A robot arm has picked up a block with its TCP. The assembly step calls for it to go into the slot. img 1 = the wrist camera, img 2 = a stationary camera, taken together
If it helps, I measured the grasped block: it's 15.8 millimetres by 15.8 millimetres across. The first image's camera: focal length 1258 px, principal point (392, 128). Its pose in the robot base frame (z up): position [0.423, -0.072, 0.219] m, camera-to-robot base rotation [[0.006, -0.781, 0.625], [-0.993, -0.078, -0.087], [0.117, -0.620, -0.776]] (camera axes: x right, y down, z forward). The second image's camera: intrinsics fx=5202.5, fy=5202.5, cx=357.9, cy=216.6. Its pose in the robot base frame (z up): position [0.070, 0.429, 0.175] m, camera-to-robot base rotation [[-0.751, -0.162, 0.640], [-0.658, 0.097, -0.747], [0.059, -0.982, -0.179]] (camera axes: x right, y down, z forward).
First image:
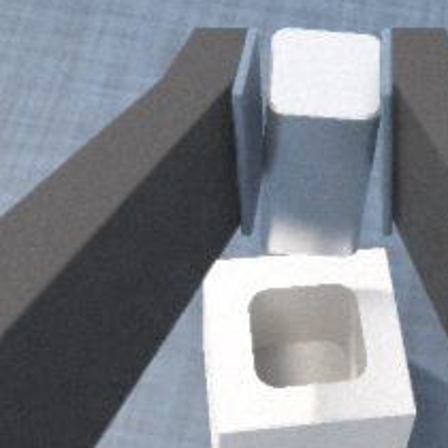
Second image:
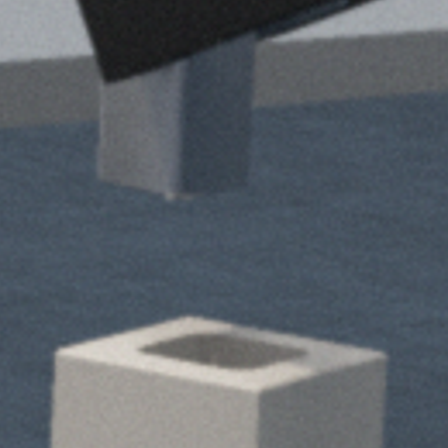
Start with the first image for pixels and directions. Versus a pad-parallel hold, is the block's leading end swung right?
No
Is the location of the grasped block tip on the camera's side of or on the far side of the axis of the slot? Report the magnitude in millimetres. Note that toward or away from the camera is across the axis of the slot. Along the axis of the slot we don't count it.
Far side, 9.5 mm
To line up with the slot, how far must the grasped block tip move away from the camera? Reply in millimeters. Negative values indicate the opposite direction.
-9.5
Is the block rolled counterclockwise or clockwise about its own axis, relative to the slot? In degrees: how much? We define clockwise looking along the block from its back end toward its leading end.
Clockwise, 9.7°
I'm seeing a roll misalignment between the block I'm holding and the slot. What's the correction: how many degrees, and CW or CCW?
9.7° CCW
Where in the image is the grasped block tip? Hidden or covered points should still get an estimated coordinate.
(310, 215)
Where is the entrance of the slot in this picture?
(307, 334)
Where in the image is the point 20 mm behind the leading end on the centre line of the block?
(318, 138)
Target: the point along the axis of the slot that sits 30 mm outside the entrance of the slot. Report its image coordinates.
(319, 235)
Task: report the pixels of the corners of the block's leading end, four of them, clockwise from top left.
(266, 175), (357, 181), (355, 257), (260, 251)
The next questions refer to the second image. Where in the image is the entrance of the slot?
(222, 351)
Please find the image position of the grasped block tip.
(172, 185)
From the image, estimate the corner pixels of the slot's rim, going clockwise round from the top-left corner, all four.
(124, 350), (202, 330), (320, 352), (244, 373)
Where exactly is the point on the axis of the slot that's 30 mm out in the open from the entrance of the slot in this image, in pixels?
(235, 131)
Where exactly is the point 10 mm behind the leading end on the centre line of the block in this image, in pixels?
(176, 112)
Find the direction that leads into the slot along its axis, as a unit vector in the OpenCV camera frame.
[-0.06, 0.98, 0.18]
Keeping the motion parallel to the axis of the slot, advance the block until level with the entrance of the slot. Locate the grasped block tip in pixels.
(164, 339)
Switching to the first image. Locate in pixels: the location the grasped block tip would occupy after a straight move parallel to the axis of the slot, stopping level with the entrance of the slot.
(302, 284)
